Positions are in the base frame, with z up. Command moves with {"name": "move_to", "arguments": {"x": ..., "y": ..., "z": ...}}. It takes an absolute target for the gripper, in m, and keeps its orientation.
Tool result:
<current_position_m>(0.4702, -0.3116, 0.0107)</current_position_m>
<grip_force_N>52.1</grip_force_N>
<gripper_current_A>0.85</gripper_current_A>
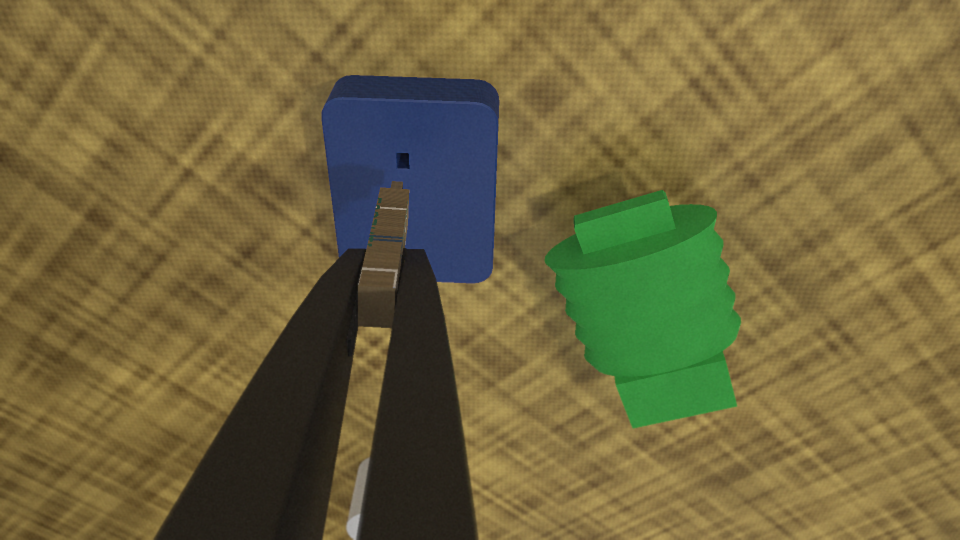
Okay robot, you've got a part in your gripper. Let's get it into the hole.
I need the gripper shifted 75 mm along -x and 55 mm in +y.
{"name": "move_to", "arguments": {"x": 0.3952, "y": -0.2566, "z": 0.0107}}
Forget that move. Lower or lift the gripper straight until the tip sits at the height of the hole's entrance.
{"name": "move_to", "arguments": {"x": 0.4702, "y": -0.3116, "z": 0.0005}}
